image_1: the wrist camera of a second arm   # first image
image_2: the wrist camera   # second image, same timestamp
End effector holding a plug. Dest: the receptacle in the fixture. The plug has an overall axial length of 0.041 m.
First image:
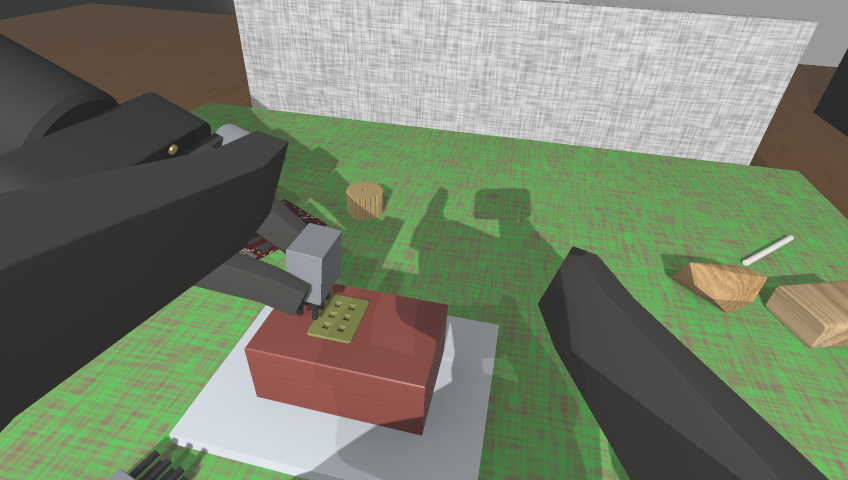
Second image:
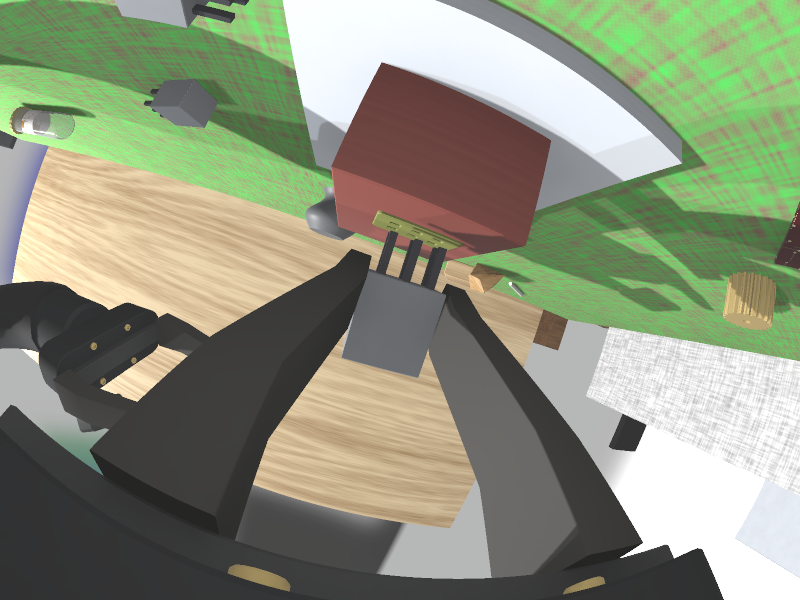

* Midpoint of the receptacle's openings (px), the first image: (339, 316)
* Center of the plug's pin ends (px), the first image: (314, 305)
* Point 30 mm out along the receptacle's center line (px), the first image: (335, 270)
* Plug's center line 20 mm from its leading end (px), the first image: (314, 275)
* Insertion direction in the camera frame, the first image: [-0.04, 0.82, 0.57]
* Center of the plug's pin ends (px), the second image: (416, 240)
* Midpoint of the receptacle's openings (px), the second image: (414, 234)
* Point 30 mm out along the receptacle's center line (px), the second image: (386, 312)
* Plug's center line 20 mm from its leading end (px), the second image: (397, 299)
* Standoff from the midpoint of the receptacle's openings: 4 mm
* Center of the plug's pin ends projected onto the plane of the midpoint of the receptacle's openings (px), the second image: (421, 228)
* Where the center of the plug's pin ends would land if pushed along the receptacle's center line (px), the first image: (314, 312)

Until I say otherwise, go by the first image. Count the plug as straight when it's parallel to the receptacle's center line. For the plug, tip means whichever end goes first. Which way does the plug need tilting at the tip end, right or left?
Right

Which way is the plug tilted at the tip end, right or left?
Left

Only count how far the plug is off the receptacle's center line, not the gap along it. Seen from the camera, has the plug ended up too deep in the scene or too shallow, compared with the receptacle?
Too deep

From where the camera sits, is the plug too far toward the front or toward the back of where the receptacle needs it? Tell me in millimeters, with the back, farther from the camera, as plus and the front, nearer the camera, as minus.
+5 mm

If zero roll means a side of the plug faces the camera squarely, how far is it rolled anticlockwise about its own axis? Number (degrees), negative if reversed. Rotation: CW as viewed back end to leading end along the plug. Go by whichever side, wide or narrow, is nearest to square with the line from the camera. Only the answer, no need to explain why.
-22.8

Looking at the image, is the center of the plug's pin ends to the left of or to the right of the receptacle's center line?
Left

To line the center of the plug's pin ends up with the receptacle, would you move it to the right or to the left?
Right

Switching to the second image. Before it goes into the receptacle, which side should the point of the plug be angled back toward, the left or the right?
It should be angled back toward the right.

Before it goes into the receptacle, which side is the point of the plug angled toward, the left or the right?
It's angled toward the left.

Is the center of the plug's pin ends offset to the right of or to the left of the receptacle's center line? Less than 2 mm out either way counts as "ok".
ok

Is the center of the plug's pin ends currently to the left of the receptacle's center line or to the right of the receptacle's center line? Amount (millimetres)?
Right, 1 mm

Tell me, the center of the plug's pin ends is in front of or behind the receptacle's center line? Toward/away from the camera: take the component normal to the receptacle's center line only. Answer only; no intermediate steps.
In front

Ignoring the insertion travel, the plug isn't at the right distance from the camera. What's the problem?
It's too close to the camera.
